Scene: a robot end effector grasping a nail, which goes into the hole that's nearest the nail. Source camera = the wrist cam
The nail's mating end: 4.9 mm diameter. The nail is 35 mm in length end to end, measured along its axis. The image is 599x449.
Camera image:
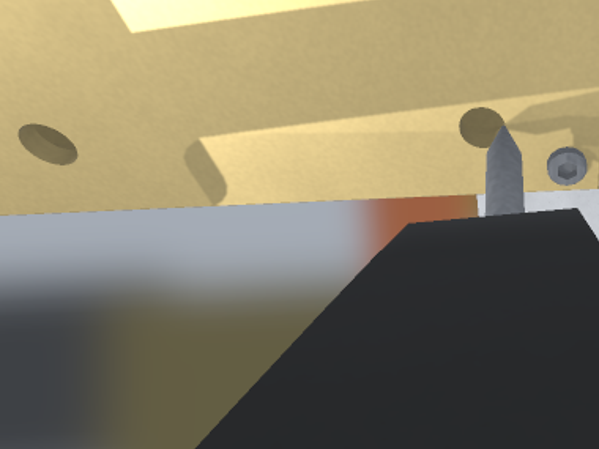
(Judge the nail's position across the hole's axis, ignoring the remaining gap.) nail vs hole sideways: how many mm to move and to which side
3.0 mm, left

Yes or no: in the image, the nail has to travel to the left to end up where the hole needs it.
Yes
